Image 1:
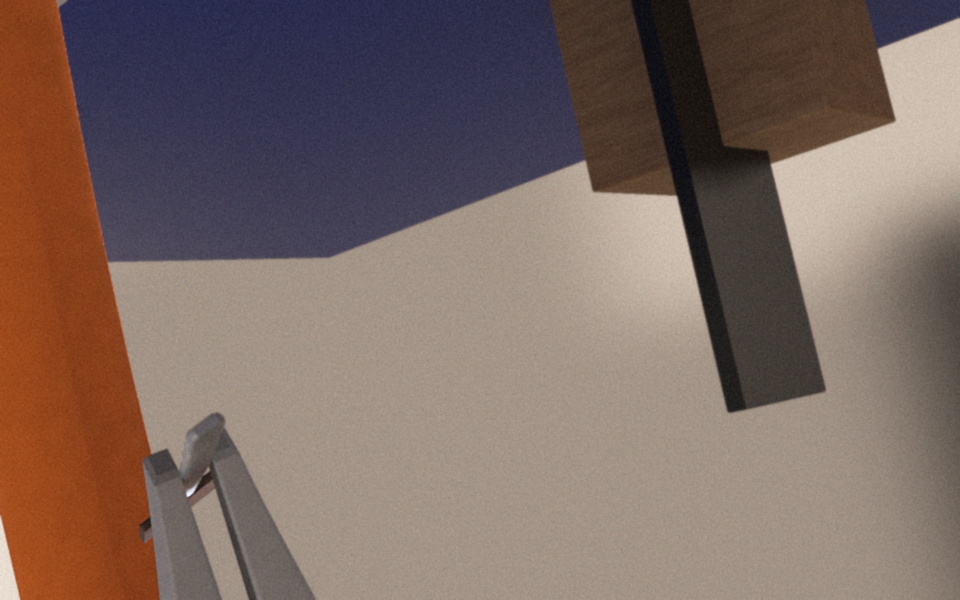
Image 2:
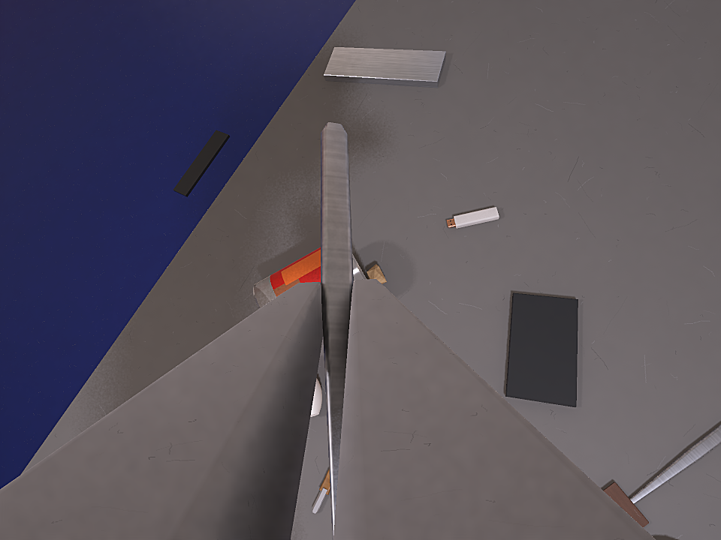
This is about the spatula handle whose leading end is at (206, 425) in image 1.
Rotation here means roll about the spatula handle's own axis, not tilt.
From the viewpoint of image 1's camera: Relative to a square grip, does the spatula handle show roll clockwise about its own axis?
No
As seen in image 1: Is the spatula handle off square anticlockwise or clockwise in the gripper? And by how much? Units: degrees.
16 deg anticlockwise
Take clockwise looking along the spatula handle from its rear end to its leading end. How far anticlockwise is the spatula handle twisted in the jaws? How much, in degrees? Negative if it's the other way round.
-16
